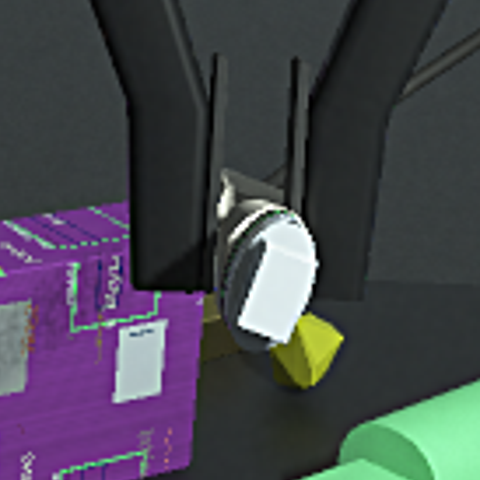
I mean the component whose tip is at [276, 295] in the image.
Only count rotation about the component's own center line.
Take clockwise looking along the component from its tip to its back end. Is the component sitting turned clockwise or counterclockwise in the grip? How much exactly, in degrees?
18.1 deg clockwise
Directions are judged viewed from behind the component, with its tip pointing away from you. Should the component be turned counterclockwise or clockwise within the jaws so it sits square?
Clockwise
